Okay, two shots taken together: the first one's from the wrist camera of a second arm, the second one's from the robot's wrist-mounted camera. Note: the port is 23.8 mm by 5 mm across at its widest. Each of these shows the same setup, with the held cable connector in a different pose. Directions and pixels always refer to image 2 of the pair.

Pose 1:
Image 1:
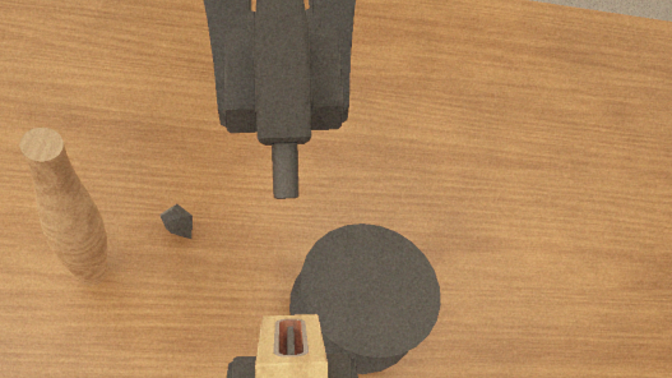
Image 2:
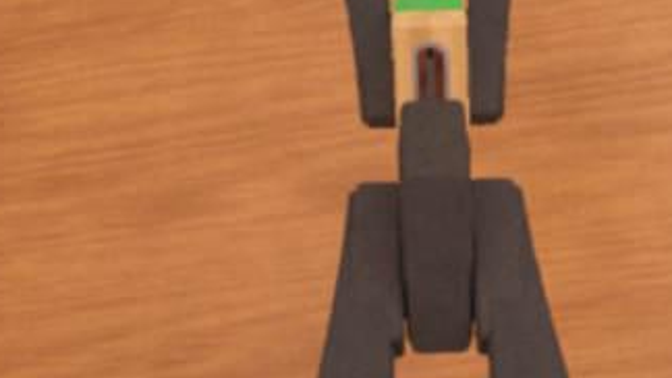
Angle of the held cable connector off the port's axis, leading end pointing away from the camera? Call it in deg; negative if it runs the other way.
0

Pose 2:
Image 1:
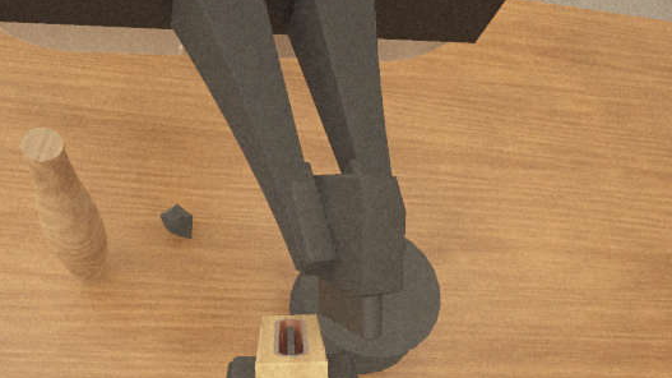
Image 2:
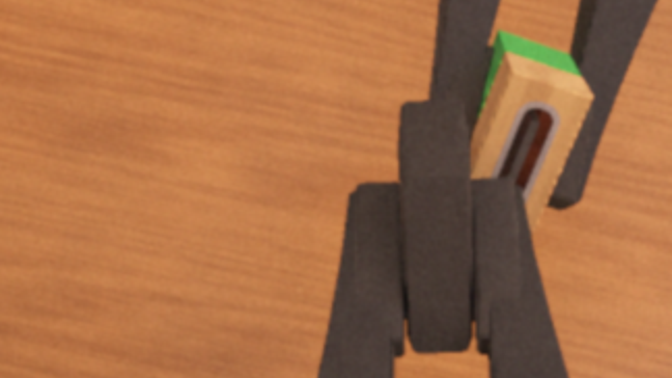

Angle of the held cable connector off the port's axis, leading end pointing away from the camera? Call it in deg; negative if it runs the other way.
0

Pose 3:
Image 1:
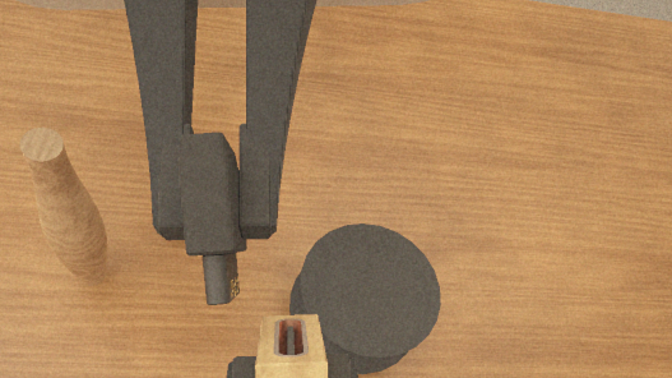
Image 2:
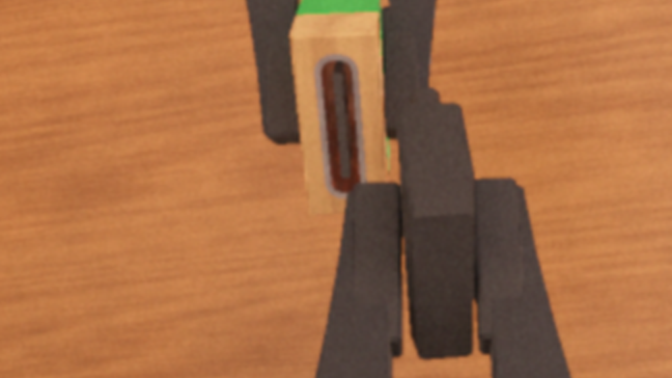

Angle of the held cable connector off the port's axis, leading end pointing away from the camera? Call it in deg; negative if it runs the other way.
-8

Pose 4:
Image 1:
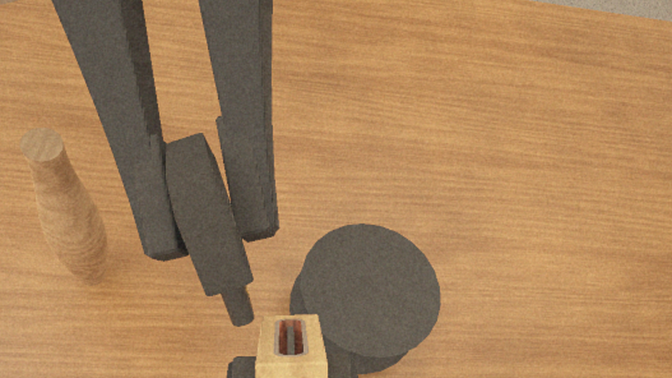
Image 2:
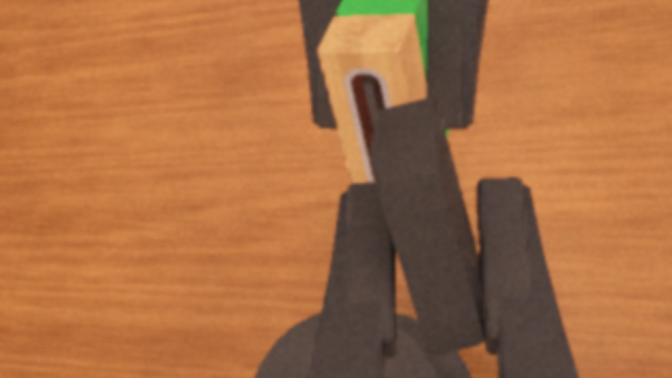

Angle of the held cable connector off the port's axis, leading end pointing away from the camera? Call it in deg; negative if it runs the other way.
+21

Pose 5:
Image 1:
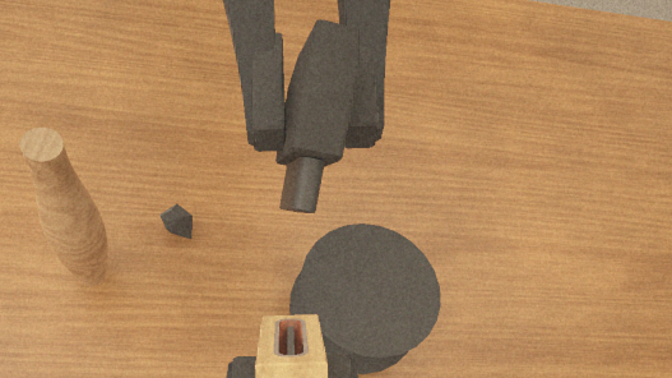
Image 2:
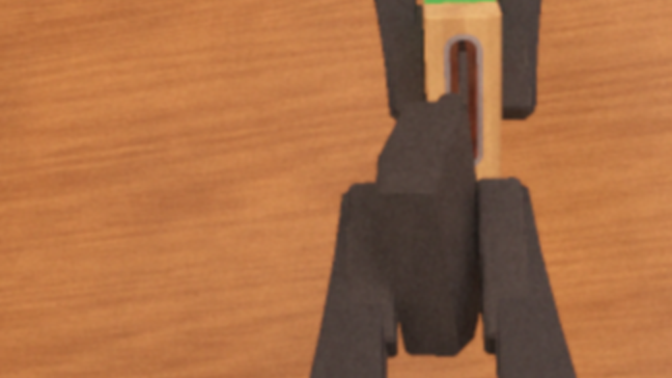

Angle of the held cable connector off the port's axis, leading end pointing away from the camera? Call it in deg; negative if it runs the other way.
-5
